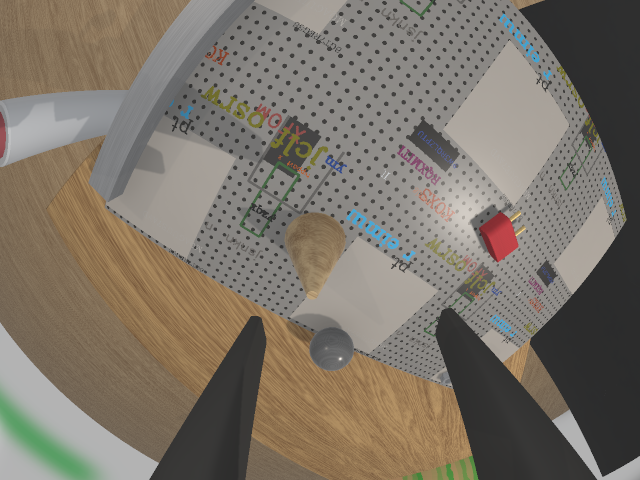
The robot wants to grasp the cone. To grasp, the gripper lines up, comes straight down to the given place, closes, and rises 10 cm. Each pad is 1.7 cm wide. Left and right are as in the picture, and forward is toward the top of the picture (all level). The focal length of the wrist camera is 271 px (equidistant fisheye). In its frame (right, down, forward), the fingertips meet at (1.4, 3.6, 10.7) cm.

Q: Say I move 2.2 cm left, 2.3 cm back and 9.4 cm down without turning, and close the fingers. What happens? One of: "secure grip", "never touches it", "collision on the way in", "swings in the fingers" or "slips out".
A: secure grip

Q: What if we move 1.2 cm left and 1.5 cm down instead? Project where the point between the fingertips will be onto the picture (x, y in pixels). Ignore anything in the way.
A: (323, 304)

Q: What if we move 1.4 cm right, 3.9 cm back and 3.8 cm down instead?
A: (365, 328)
